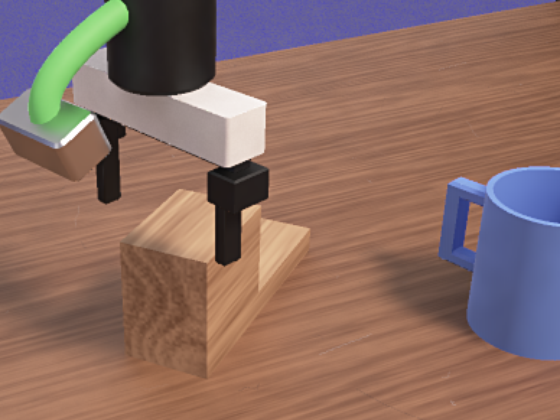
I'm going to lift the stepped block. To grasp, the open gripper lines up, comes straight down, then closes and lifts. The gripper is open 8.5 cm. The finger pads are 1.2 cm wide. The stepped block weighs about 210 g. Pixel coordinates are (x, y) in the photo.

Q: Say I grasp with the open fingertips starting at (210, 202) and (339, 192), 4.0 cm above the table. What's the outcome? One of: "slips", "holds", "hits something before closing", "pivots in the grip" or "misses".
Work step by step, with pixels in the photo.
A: Way in: clear.
Between the pads: nothing. They close 2.4 cm short of it.
Answer: misses
